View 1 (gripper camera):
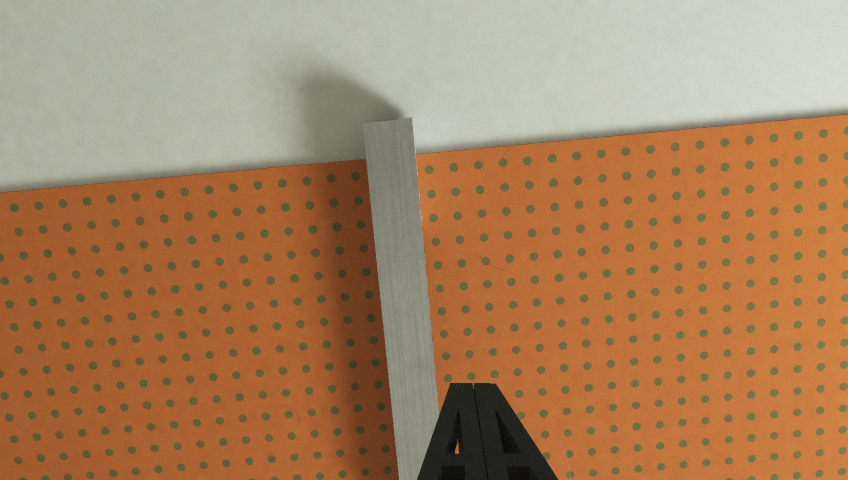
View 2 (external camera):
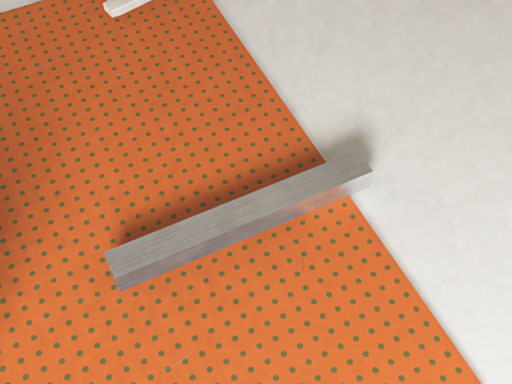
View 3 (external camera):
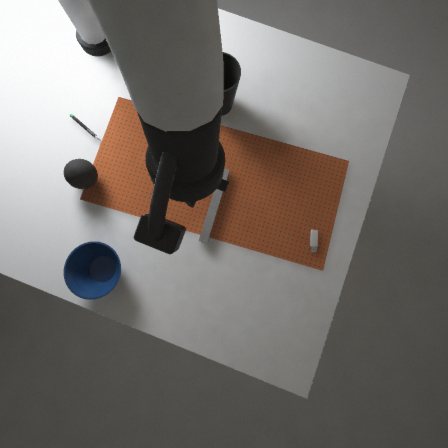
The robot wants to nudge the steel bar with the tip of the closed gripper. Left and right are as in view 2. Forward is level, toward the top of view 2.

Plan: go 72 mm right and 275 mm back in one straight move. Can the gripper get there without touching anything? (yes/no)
yes
